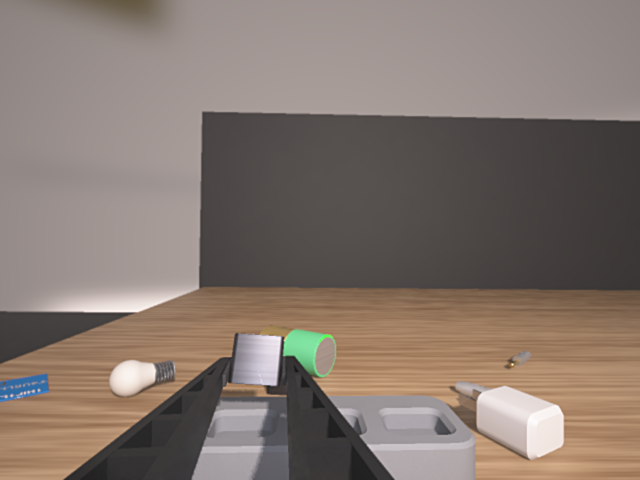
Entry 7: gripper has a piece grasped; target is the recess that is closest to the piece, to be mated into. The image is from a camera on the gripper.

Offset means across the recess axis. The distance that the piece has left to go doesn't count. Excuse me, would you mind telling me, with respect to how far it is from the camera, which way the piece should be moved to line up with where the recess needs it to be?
Nearer the camera
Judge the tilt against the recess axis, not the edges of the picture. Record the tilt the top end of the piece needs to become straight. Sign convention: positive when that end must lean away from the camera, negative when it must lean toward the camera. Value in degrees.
-20°
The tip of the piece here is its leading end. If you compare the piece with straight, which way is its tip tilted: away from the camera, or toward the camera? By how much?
Toward the camera, 20 degrees
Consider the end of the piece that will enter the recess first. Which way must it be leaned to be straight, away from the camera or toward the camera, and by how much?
Away from the camera, 20°
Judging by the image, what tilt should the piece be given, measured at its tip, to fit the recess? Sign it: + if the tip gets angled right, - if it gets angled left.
6°
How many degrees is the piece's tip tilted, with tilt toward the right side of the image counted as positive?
-6°
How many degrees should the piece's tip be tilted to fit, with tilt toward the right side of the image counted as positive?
6°
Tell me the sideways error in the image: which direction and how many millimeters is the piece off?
Right, 5.2 mm
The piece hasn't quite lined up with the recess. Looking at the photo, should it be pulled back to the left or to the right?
It should be pulled back to the left.
